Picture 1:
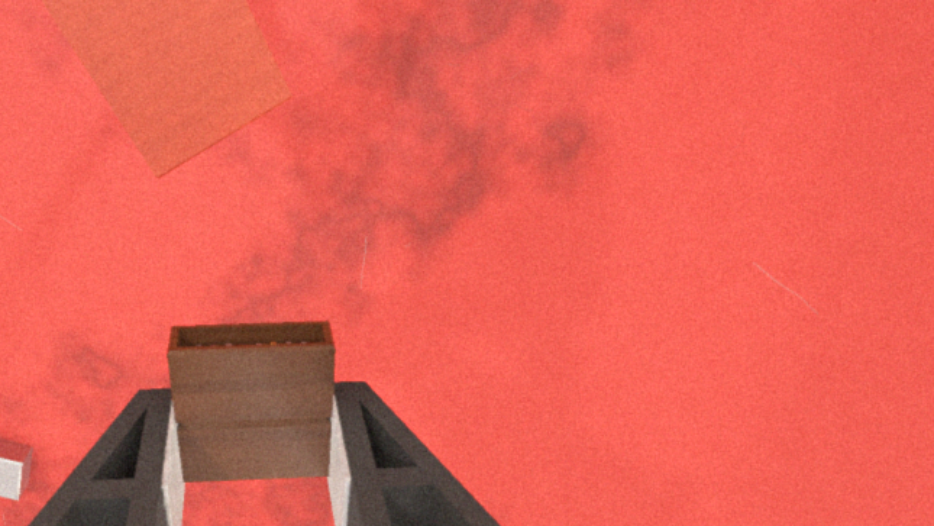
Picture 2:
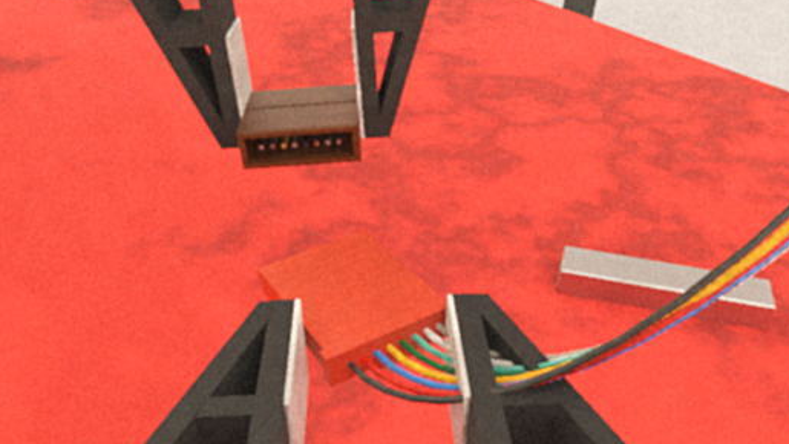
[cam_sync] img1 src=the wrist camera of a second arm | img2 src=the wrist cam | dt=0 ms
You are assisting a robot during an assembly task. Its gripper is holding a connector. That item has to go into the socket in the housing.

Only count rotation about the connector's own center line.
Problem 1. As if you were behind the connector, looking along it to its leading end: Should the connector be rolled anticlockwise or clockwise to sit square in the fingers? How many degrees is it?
Clockwise, 4 deg
